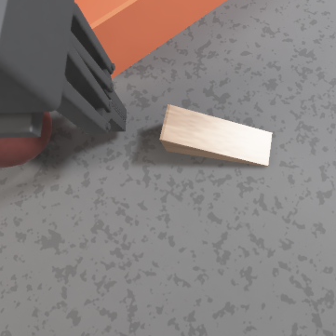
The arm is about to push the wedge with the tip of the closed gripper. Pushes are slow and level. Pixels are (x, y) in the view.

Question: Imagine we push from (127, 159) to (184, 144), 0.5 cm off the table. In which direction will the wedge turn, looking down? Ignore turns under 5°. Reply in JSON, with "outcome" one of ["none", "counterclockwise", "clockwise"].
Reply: {"outcome": "none"}
